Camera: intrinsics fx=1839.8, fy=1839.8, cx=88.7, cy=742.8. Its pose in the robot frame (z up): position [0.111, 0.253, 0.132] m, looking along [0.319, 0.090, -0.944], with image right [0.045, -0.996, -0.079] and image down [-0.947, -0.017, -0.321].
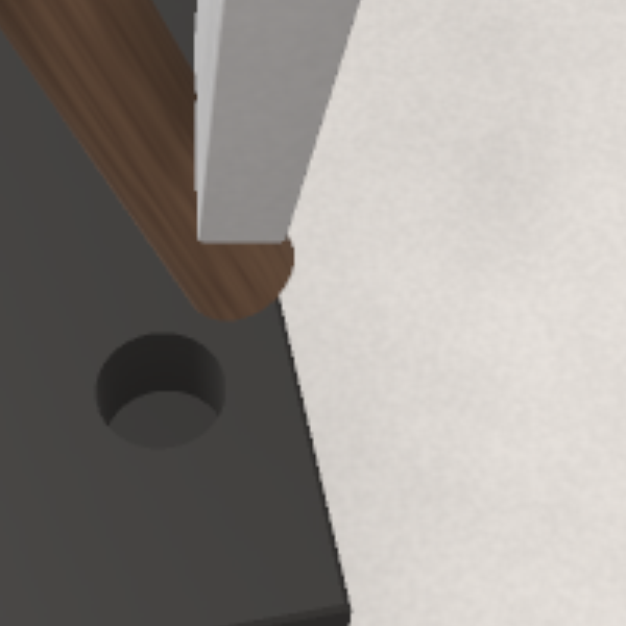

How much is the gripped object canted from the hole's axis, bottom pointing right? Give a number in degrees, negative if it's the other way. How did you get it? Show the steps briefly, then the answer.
Bottom at [239, 269]
20 mm back along its center line: [124, 88]
If it were straight, that would be at [238, 78]
The difference has a component of 114.8 px left
At about 16.83 px/mm, that's 114.8 / 16.83 = 6.8 mm
Its rear end leans asin(6.8 / 20) = 20° that way, so its bottom points right
Final answer: 20
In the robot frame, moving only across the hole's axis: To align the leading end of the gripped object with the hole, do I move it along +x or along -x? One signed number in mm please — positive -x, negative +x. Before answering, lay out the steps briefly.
Move right ≈ -6.0 mm, along [0.06, -1.00, 0.00]
Move farther from the camera ≈ -3.1 mm, along [1.00, 0.06, 0.00]
x: -6.0 × 0.06 + -3.1 × 1.0 = -3.5 mm
Final answer: 3.5
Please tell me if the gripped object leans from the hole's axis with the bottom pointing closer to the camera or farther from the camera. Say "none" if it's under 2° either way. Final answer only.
closer
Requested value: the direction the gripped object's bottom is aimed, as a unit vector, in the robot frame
[-0.02, -0.34, -0.94]
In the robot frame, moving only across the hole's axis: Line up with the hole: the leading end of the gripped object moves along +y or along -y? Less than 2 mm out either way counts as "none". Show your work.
Move right ≈ -6.0 mm, along [0.06, -1.00, 0.00]
Move farther from the camera ≈ -3.1 mm, along [1.00, 0.06, 0.00]
y: -6.0 × -1.0 + -3.1 × 0.06 = 5.8 mm
Final answer: +y
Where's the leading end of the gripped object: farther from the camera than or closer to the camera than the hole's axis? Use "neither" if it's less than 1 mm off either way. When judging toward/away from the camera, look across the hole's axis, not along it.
farther
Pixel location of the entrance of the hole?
[160, 390]
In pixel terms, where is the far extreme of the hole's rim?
[158, 333]
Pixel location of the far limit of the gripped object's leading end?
[237, 221]
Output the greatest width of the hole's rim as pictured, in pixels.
131 px
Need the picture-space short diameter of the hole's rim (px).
115 px
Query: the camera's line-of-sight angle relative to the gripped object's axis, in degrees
39°
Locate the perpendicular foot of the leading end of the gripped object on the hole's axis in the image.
[154, 313]
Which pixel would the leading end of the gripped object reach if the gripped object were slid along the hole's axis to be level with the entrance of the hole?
[239, 349]
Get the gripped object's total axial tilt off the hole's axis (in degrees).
20°
